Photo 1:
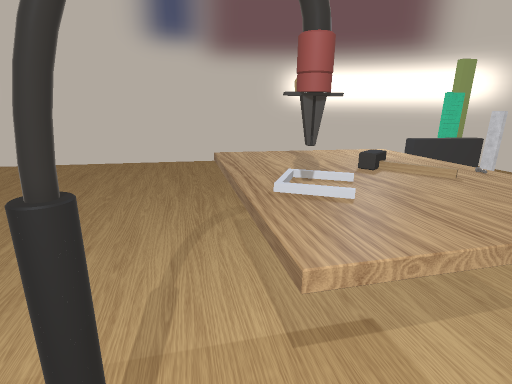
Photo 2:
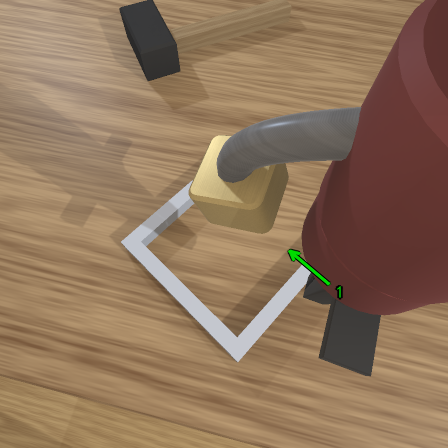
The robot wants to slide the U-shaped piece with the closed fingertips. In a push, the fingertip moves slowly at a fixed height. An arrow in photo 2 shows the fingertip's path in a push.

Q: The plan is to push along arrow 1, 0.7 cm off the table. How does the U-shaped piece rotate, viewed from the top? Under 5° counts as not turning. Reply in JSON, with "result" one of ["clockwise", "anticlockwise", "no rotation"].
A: {"result": "anticlockwise"}

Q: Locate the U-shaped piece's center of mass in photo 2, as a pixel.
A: (217, 258)
